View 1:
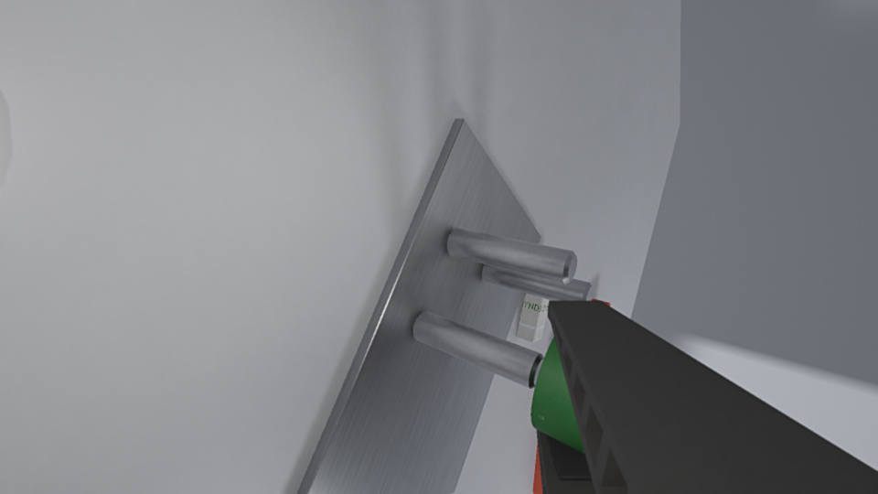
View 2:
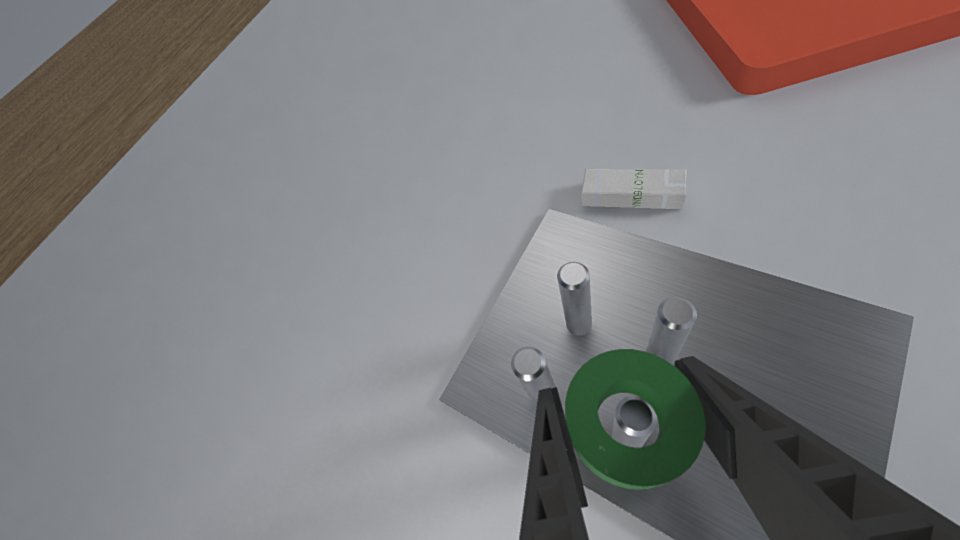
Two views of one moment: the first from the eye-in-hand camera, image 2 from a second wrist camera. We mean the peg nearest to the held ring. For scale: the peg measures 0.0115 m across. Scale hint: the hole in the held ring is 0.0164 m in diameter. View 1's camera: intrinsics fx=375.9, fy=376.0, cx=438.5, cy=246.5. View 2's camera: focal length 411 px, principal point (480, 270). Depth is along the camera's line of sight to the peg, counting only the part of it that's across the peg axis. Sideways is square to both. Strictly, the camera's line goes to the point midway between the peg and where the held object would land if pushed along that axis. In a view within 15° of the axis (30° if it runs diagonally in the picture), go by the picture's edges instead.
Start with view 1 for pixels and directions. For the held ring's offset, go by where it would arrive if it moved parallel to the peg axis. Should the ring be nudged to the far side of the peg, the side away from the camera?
Yes

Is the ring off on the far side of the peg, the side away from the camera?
No

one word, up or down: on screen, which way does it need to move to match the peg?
down

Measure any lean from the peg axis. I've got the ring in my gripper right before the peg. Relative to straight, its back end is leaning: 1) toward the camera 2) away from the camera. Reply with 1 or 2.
2
